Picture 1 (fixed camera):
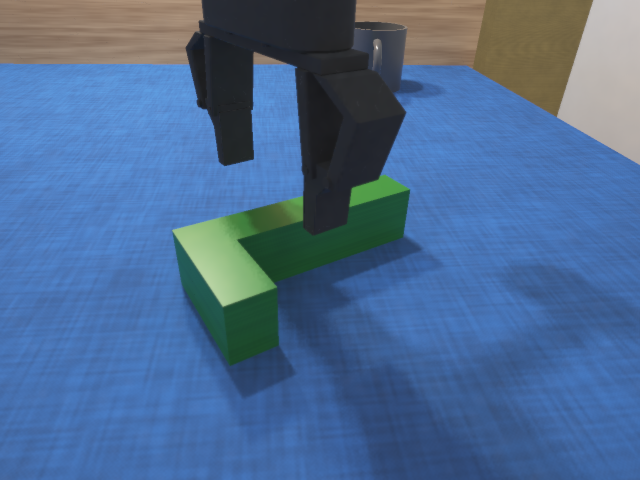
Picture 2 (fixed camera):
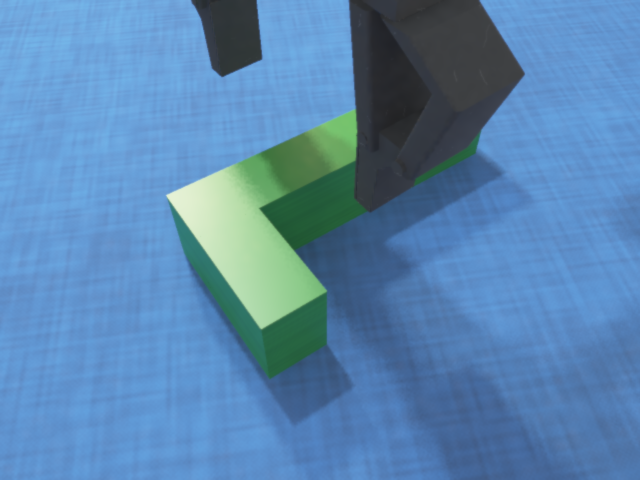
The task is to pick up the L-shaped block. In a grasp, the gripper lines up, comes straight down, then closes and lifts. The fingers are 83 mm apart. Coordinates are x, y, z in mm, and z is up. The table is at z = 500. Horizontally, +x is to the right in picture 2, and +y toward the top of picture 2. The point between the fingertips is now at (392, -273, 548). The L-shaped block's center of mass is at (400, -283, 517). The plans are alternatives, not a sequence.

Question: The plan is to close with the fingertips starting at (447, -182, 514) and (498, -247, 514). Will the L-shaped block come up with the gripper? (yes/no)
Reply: no

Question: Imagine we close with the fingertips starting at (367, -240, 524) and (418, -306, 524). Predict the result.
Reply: It's held firmly, and lifts cleanly.

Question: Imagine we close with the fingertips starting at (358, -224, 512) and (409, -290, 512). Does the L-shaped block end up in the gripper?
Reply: Yes.

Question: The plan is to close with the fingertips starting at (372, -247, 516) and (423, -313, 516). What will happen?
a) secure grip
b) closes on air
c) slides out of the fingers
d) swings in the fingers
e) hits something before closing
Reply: a

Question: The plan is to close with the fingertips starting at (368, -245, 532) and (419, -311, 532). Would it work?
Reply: Yes

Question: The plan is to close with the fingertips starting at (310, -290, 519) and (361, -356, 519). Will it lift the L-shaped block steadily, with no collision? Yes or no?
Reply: No
